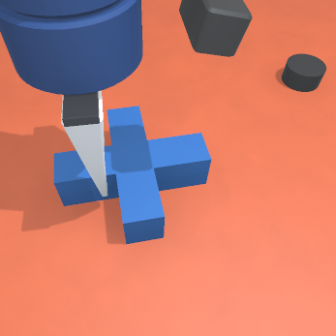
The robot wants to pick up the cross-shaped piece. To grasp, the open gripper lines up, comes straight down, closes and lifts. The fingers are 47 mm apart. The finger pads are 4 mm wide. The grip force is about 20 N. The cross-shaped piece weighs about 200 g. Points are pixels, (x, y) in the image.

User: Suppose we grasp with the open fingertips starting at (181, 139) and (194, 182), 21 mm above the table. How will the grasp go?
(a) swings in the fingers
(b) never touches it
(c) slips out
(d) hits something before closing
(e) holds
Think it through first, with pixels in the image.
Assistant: Way in: clear.
The fingers overlap it by 14 mm from their tips.
Width at the pads: 29 mm
Once gripped, the pads press on it head-on.
Weight: about 200 g
Center of mass: (133, 169), 48 mm horizontally from the middle of where it's gripped
The pads can hold that.
Answer: e
